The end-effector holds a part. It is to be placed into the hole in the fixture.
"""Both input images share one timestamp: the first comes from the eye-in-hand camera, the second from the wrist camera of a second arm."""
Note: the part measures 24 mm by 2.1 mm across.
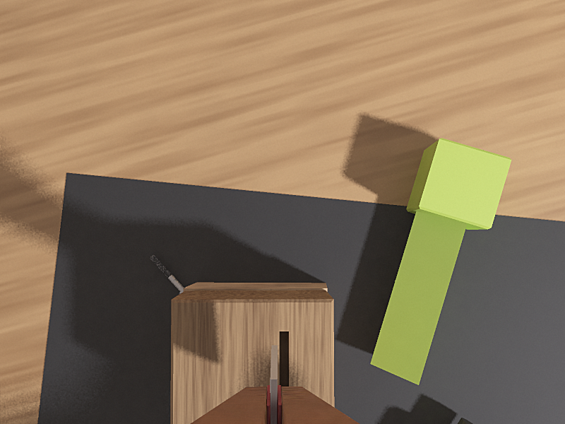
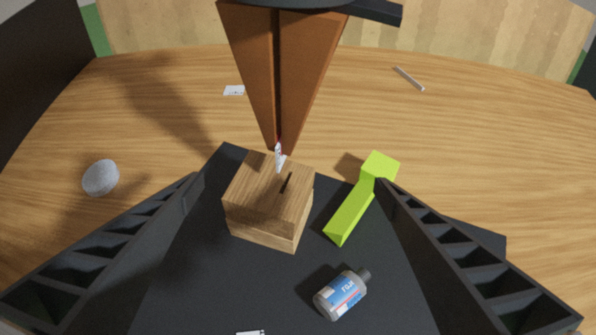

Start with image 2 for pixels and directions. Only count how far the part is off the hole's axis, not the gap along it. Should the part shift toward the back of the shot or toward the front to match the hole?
Toward the front
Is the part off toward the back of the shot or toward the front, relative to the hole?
Toward the back
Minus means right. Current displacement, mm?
3 mm
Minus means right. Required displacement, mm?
-3 mm
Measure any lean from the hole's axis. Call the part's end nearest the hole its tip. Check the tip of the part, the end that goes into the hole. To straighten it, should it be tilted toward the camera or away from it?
Toward the camera
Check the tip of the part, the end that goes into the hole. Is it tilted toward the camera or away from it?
Away from it
